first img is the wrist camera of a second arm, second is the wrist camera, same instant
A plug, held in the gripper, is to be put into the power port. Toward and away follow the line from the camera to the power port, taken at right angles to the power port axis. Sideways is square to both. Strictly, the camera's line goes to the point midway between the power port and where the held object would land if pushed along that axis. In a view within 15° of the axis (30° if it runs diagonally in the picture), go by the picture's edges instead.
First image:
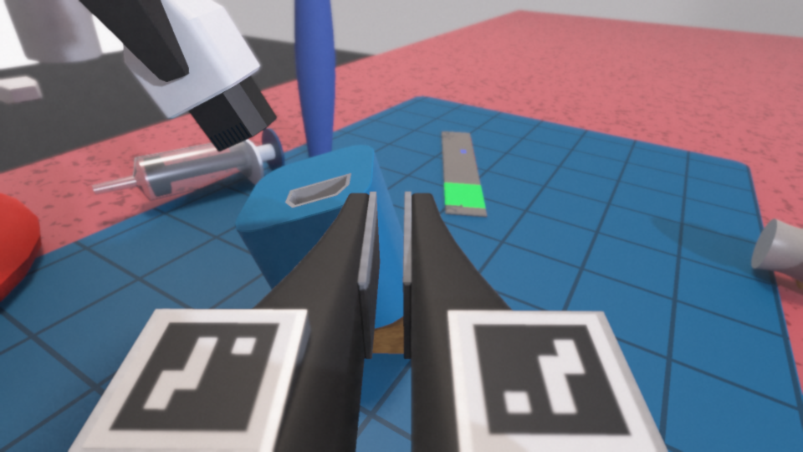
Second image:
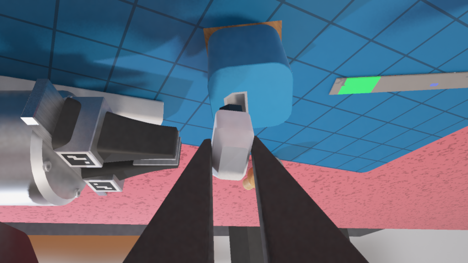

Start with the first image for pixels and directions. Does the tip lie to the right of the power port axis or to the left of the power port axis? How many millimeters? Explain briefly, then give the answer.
Tip at x=245, y=136, power port at x=317, y=191
Gap along the axis ≈ 20.8 mm
Pushed straight in, it lands at x=281, y=208
Its miss has a component of 40.1 px left
Scale that way ≈ 3.79 px/mm
Offset = 40.1 / 3.79 = 10.6 mm
Answer: Left, 10.6 mm
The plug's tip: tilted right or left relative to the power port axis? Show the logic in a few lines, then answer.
Tip at x=245, y=136
20 mm back along its center line: x=190, y=58
If it were straight, that would be at x=202, y=53
The difference has a component of 13.5 px left
At about 4.7 px/mm, that's 13.5 / 4.7 = 2.9 mm
Its rear end leans asin(2.9 / 20) = 8° that way, so its tip points right
Answer: Right
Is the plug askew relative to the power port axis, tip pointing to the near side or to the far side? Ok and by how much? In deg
Near side, 5 deg
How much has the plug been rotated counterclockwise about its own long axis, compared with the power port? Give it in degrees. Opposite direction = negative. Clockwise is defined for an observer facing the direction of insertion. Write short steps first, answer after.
Across its tip, its midline runs from x=221, y=147 to x=269, y=125
Matched to the power port, that would run from x=218, y=150 to x=272, y=122
So it's rolled about 14° clockwise
Answer: -14
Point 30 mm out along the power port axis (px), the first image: x=269, y=83
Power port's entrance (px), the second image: x=236, y=107
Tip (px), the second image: x=228, y=119
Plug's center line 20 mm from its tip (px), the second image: x=230, y=145
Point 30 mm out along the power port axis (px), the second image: x=240, y=149
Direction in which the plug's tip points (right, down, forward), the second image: [-0.07, -0.54, 0.84]
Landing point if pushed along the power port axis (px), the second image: x=226, y=92
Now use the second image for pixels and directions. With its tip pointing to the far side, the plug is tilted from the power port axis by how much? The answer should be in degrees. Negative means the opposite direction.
9
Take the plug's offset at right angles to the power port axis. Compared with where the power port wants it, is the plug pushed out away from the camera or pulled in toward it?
Pulled in
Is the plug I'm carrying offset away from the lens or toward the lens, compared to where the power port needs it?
It's offset toward the lens.
